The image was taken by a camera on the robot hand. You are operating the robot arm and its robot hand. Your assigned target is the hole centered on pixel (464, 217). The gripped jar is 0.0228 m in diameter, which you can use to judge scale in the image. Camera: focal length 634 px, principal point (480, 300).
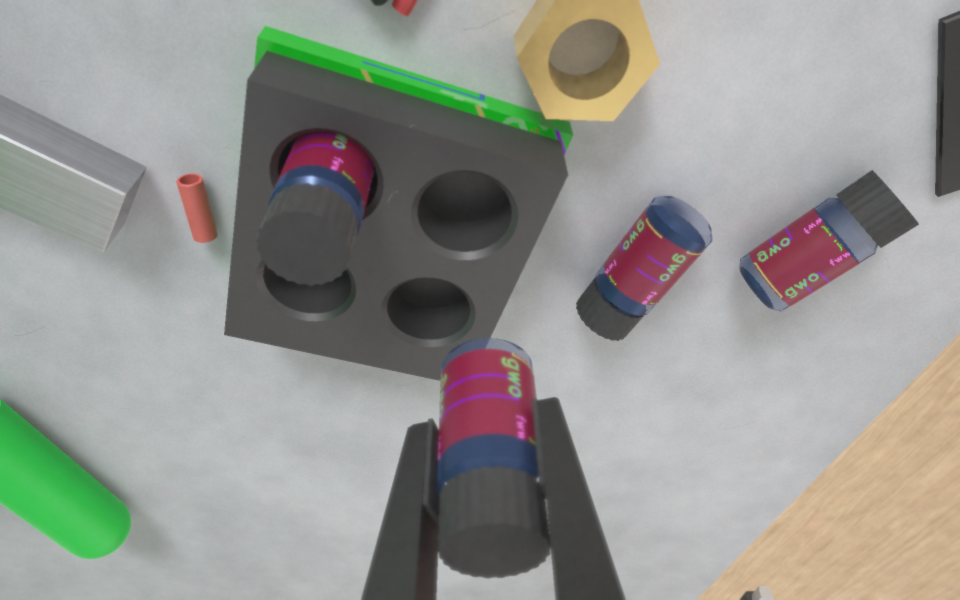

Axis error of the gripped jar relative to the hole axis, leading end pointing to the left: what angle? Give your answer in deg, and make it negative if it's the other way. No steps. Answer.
1
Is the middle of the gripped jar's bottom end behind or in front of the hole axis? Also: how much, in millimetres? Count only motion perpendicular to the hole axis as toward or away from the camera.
Behind, 15.6 mm
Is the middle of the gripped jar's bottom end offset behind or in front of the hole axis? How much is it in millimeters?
Behind, 15.6 mm
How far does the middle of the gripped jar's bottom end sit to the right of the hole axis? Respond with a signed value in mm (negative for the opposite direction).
5.8
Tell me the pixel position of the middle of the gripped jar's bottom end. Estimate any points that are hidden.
(486, 364)
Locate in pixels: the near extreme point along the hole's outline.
(463, 175)
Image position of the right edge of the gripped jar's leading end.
(524, 364)
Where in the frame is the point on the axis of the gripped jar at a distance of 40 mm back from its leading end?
(492, 510)
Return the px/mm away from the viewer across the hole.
2.9
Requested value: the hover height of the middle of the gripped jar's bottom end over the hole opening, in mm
42.3 mm
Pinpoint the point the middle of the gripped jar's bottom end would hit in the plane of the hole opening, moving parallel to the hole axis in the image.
(484, 260)
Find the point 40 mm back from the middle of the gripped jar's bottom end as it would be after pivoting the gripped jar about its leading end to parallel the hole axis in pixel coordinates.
(489, 510)
